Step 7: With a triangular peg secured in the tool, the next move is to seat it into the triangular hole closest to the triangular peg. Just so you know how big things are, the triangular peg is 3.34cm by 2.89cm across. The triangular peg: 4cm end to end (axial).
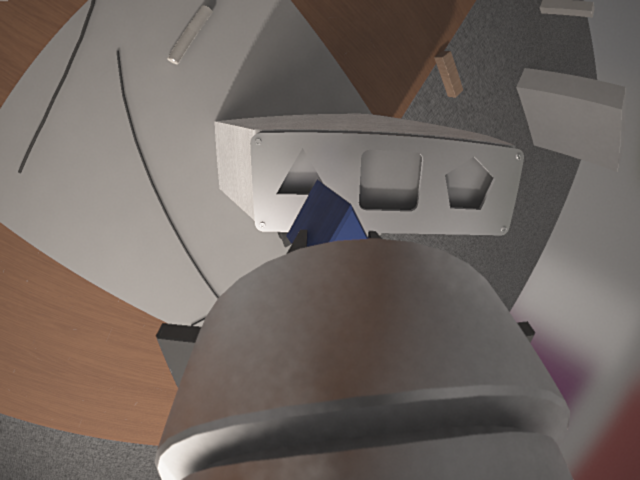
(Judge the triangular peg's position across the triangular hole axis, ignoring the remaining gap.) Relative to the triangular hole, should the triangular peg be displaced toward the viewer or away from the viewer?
Toward the viewer

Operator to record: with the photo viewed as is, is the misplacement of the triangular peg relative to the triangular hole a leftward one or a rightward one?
Rightward

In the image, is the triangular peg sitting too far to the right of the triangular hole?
Yes

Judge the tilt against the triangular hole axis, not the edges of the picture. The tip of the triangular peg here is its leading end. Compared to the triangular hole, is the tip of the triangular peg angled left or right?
Left.
